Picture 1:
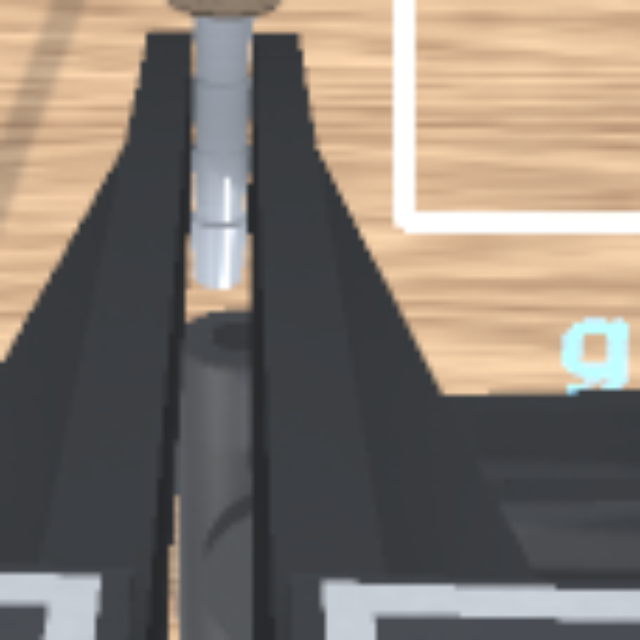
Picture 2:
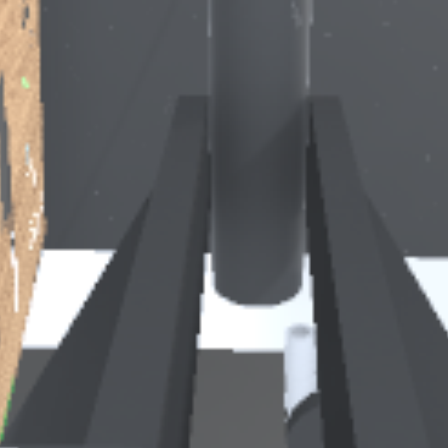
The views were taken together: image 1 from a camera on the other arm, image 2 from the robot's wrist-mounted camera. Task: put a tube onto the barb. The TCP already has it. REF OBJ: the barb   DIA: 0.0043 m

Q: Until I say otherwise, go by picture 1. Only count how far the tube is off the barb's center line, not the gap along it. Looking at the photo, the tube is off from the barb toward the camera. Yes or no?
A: No

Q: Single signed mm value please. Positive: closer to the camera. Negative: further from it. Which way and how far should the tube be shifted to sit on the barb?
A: 4.8

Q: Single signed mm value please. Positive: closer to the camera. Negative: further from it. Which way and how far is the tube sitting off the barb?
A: -4.8

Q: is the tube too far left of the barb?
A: no

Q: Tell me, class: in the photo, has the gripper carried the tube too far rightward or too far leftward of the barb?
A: It has carried it too far rightward.

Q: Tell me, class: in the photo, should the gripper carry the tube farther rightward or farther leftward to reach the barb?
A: It should carry it farther leftward.
